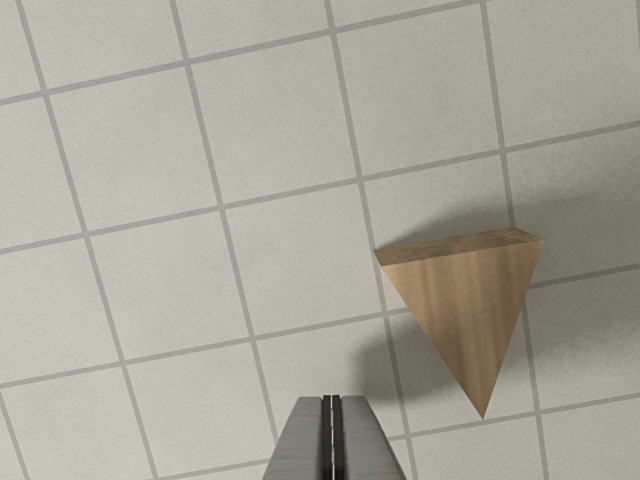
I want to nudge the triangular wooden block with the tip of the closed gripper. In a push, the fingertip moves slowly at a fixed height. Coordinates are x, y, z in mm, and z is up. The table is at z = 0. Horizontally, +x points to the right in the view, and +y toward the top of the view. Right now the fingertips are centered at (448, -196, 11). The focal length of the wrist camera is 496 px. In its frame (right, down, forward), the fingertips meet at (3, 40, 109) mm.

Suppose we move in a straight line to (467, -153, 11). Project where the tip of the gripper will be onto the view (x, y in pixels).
(426, 232)

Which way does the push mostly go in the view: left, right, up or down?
up

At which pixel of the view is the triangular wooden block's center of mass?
(458, 299)

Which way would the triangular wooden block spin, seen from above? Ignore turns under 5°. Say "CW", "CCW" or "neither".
CW
